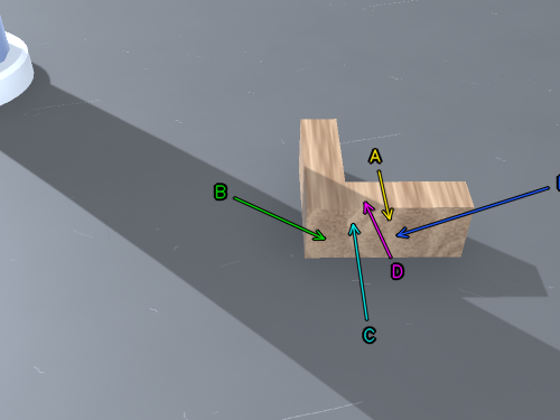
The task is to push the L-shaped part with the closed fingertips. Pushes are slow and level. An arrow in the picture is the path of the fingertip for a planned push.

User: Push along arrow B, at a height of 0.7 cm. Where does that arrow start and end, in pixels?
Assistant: From (234, 198) to (323, 238)

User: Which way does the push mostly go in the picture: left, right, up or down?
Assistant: right

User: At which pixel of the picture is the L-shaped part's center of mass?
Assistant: (355, 199)

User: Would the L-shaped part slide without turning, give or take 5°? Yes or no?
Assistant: No
